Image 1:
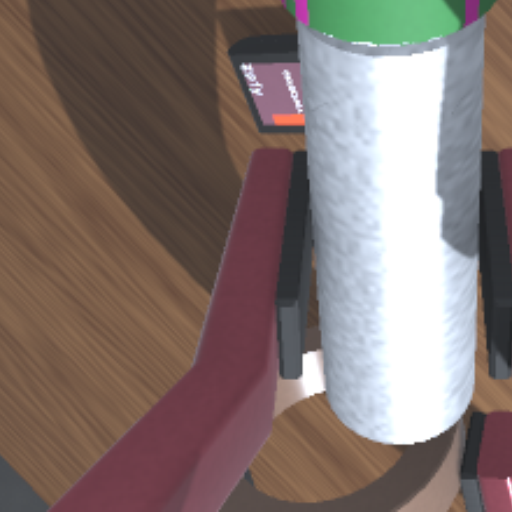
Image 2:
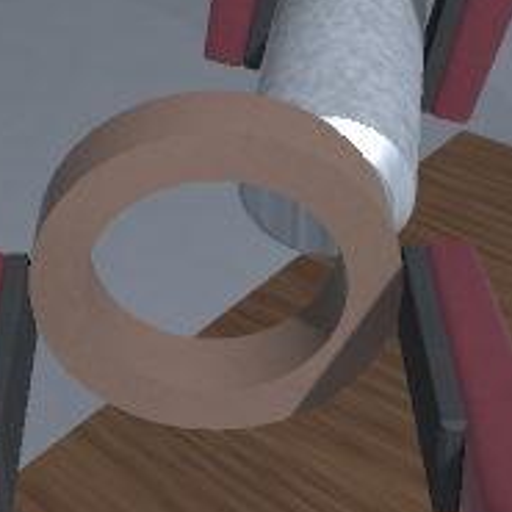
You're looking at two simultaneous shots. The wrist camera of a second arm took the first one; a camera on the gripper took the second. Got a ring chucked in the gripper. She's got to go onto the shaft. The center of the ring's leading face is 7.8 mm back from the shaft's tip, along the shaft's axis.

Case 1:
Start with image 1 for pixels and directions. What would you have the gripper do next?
Tilt the ring's back end 8.3° to the left and 6.9° away from the viewer, pivoting on its leading end. Move the ring 9 mm to the right and 2 mm toward the viewer. Then push it straight on.
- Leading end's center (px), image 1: (324, 419)
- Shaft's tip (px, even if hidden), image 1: (399, 388)
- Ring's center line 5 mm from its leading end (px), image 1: (332, 447)
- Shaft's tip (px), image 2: (323, 201)
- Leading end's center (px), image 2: (214, 241)
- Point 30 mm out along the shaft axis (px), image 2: (289, 438)
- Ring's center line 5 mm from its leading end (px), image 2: (215, 274)
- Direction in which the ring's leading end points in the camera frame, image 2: [0.01, -0.47, 0.88]
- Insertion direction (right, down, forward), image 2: [0.18, -0.53, 0.83]
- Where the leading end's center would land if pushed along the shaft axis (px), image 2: (226, 189)
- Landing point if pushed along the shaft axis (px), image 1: (321, 378)
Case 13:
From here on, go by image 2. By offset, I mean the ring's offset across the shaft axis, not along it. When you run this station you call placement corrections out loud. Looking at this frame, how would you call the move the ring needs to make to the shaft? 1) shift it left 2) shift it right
2
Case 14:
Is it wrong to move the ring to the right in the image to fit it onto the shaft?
No
